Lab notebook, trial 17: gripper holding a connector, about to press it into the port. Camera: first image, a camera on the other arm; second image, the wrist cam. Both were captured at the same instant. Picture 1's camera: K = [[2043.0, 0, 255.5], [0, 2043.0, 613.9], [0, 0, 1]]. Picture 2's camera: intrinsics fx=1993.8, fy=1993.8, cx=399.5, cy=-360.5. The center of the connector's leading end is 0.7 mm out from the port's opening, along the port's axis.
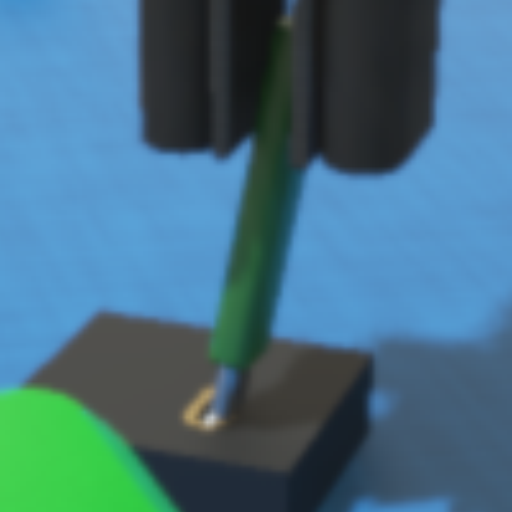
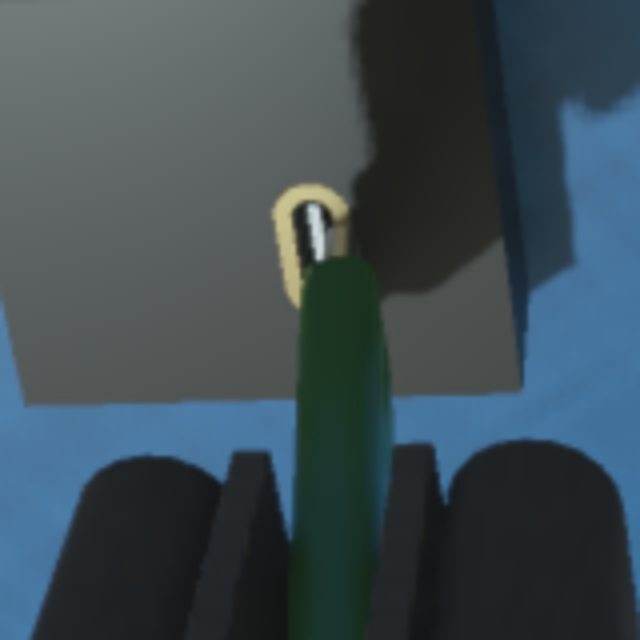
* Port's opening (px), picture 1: (216, 406)
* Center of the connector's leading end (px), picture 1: (226, 409)
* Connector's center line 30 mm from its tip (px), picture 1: (277, 165)
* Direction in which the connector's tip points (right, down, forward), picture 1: [-0.20, 0.87, 0.45]
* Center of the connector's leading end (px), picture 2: (346, 276)
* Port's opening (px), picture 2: (317, 251)
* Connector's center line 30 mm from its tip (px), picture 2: (347, 540)
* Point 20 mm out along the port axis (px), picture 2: (271, 451)
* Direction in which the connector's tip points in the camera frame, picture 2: [-0.03, -0.19, 0.98]
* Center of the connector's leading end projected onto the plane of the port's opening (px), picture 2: (347, 269)
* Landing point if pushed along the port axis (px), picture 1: (226, 414)

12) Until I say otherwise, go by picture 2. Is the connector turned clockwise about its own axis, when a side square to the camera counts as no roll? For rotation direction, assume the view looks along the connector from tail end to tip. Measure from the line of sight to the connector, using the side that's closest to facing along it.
No

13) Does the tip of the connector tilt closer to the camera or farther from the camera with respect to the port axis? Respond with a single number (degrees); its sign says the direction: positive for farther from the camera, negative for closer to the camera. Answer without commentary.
10

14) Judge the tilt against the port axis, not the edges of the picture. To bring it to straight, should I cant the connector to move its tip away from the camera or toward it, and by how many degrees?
Tip toward the camera, 10°

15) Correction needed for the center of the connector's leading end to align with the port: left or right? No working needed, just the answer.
Left

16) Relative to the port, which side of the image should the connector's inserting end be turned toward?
Right

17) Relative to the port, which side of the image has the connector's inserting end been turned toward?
Left

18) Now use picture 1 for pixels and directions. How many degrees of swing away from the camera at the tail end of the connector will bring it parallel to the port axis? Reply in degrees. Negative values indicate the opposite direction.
-5

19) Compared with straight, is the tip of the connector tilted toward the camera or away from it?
The tip is tilted 5° toward the camera.
